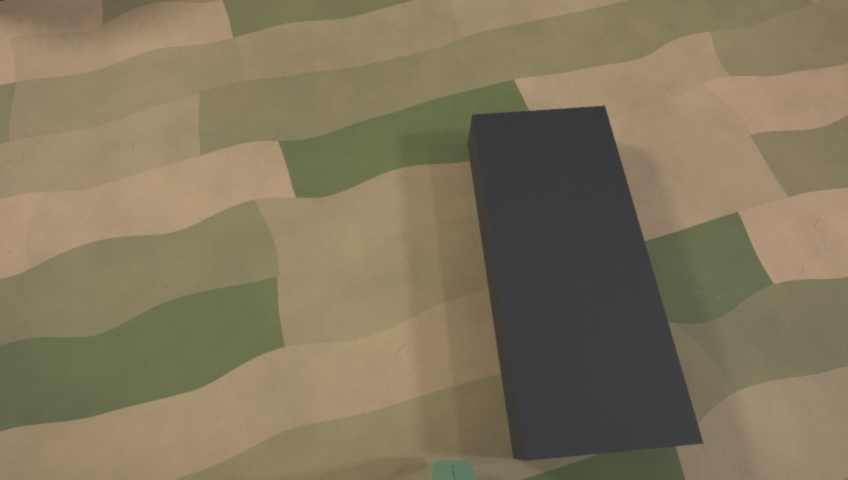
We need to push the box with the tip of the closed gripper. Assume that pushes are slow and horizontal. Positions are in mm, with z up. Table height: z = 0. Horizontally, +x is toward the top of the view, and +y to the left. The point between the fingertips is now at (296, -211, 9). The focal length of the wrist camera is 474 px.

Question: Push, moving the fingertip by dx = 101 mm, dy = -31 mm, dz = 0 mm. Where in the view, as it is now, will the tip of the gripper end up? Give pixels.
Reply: (520, 194)

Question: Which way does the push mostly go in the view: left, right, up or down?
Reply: up

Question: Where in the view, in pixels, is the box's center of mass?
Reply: (563, 265)

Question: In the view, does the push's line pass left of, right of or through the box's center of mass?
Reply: Left of it

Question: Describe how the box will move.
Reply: It slides, and turns clockwise by about 10° (seen from above).

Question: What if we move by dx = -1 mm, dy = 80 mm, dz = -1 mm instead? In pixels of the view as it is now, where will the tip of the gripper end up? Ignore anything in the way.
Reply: (208, 470)
